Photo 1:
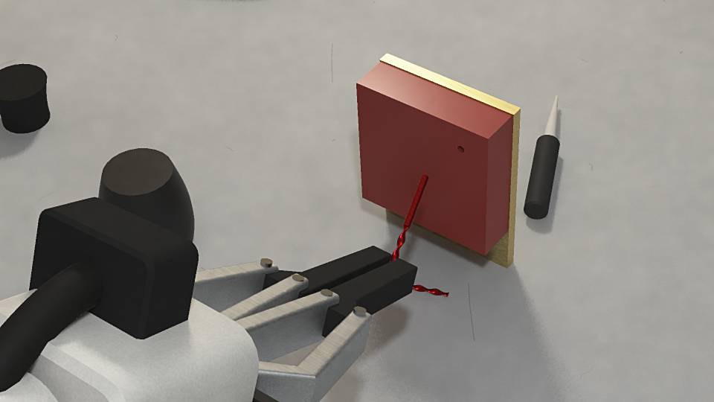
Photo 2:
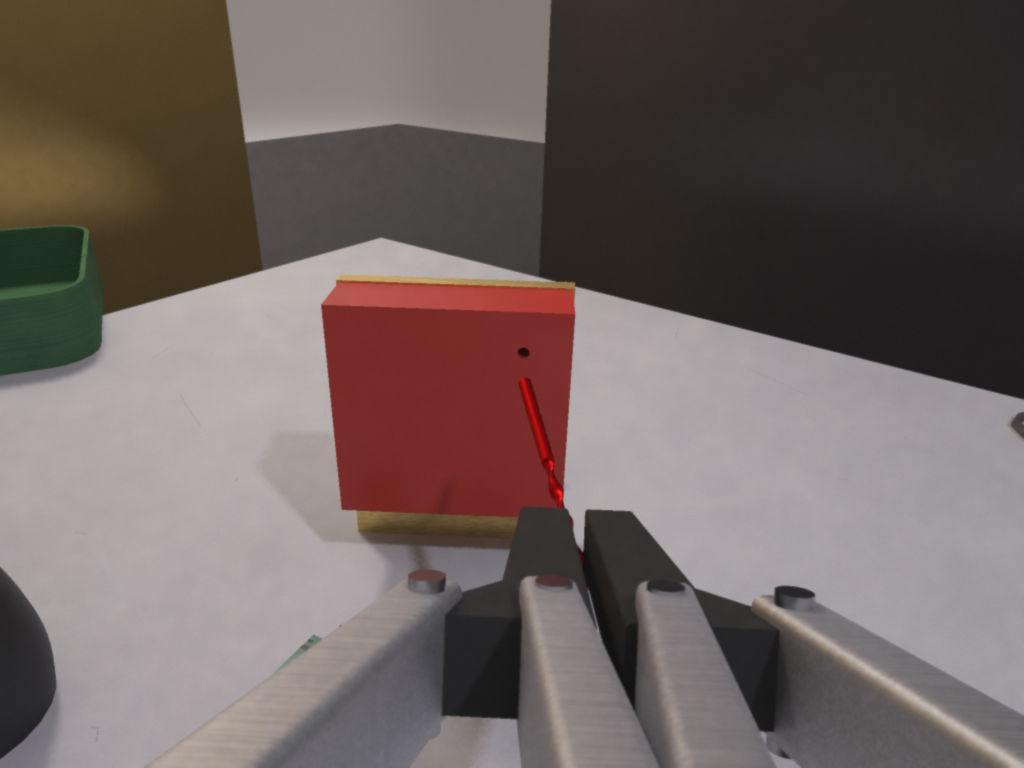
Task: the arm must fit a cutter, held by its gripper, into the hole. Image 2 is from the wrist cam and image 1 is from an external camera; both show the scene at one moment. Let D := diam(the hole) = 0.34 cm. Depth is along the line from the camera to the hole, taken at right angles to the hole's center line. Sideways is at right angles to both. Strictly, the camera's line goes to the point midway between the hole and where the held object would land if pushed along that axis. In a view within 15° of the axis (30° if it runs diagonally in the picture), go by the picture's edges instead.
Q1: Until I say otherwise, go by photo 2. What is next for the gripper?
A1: Swing the cutter's rear end 14 degrees left and 20 degrees towards the camera, pivoting on its leading end. Move the cutter 1 mm left and 5 mm away from the camera. Then guide it straight in.
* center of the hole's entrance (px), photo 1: (460, 149)
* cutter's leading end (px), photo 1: (425, 176)
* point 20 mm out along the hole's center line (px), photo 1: (434, 175)
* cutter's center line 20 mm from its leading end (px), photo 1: (409, 217)
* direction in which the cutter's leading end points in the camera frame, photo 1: [0.34, -0.85, 0.41]
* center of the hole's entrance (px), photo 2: (523, 353)
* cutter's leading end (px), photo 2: (524, 381)
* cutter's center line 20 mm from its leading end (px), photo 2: (543, 446)
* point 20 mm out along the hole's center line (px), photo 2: (521, 385)
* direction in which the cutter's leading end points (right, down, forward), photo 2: [-0.20, -0.72, 0.67]
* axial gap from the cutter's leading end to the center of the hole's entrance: 27 mm
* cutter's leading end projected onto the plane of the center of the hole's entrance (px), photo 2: (526, 336)
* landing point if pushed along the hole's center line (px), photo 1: (462, 141)
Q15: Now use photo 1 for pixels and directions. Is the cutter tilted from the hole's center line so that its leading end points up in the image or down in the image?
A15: up
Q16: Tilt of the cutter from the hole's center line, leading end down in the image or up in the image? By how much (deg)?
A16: 23 degrees up
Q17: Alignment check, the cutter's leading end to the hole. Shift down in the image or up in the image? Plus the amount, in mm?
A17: 2 mm down
